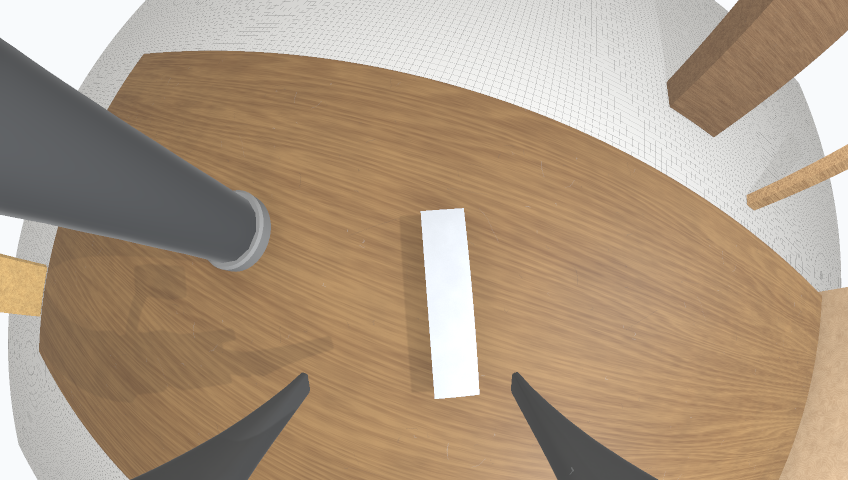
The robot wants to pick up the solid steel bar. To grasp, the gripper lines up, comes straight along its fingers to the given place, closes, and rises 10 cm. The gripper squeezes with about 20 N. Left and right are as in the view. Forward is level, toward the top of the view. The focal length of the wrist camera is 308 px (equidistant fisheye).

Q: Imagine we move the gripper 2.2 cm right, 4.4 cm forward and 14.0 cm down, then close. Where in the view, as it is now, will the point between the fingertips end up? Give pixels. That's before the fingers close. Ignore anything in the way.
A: [441, 300]

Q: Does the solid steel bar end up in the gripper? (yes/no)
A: yes

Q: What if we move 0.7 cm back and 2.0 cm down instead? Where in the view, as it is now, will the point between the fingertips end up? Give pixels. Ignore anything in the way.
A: [410, 389]

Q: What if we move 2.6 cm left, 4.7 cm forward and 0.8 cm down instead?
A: [358, 290]

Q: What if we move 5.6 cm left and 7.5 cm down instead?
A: [338, 356]

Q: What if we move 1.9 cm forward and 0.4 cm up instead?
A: [407, 350]
